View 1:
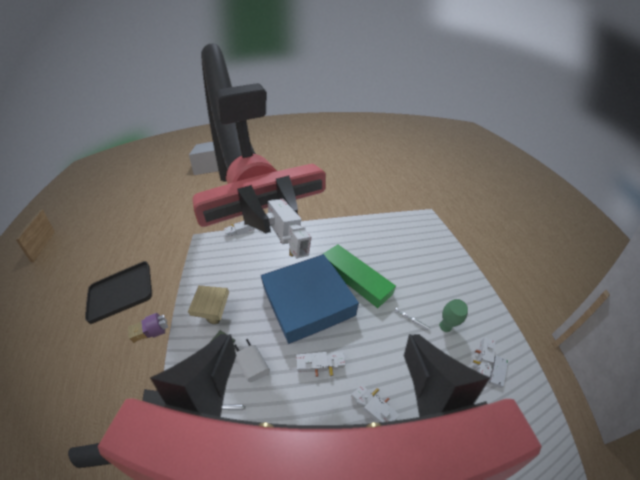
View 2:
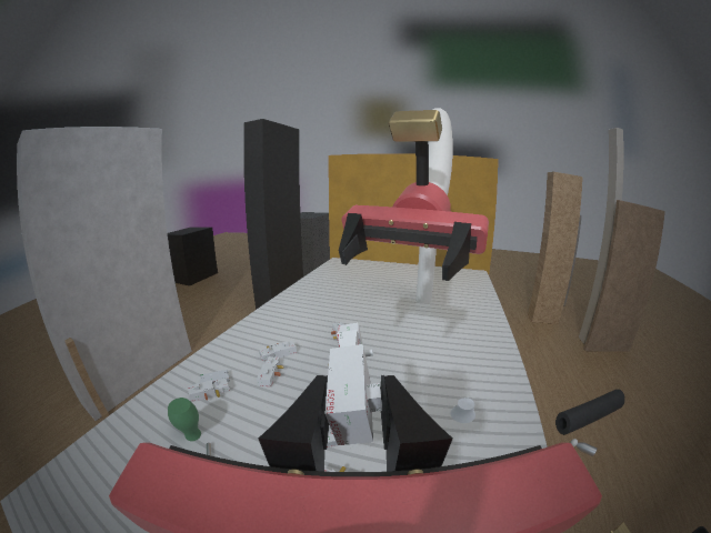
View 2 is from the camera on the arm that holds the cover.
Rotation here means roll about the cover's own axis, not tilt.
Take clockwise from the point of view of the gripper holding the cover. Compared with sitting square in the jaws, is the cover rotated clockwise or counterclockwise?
Counterclockwise
